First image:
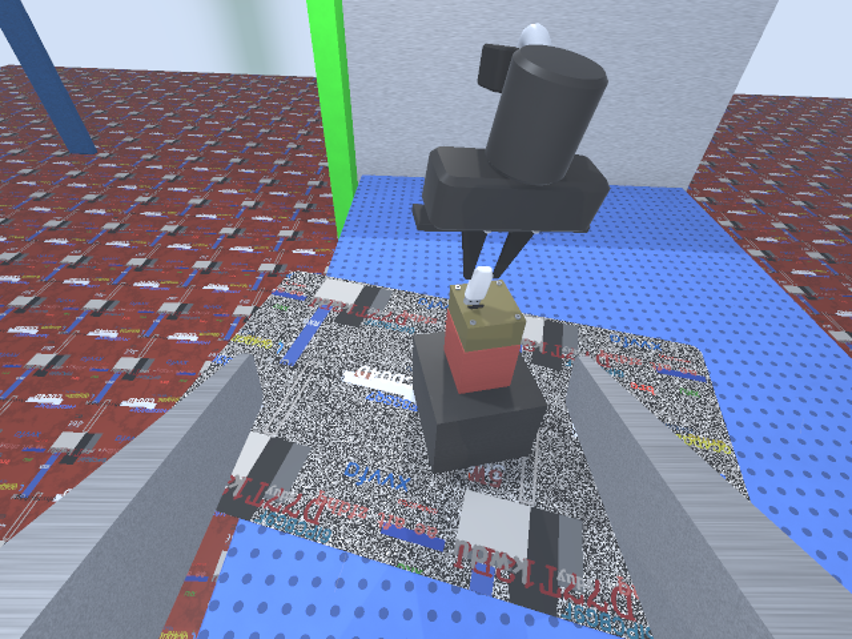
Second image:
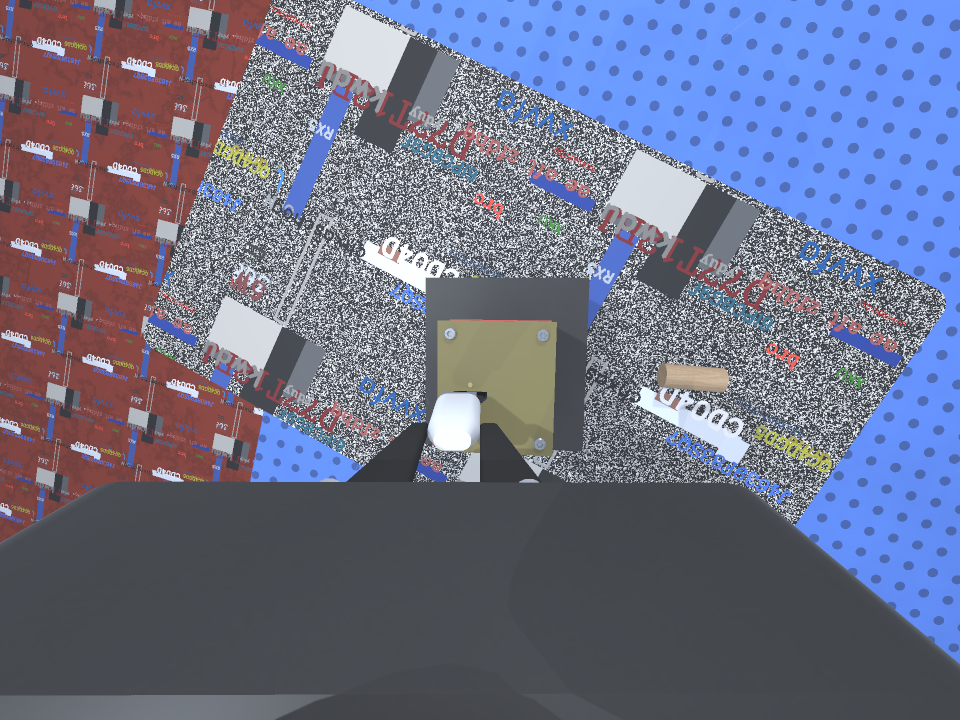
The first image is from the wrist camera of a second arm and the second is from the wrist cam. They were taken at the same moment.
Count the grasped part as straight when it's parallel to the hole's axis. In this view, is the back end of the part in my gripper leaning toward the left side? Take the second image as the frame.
No
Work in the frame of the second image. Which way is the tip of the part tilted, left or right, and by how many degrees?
Left, 6 degrees
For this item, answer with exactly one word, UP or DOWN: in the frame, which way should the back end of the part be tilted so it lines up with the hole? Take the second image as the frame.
UP
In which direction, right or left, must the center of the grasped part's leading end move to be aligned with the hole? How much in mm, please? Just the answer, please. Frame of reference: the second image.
3.9 mm right
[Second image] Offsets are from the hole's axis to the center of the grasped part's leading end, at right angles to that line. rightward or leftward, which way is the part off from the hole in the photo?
leftward
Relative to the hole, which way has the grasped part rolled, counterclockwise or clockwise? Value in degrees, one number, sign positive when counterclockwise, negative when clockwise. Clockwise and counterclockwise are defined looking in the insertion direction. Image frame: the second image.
0
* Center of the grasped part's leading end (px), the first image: [471, 303]
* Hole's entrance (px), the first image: [476, 306]
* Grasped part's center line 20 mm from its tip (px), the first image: [478, 286]
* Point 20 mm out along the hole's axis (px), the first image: [478, 287]
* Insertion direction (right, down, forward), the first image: [-0.03, 0.74, 0.68]
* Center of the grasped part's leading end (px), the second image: [459, 396]
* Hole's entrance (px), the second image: [470, 397]
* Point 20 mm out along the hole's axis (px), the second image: [462, 408]
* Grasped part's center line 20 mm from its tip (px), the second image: [456, 416]
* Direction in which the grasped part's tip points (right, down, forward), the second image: [-0.01, -0.24, 0.97]
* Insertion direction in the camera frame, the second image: [0.10, -0.09, 0.99]
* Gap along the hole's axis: 4.0 mm
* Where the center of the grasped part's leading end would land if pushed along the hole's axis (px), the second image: [461, 394]
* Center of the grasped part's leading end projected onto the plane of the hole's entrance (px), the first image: [471, 306]
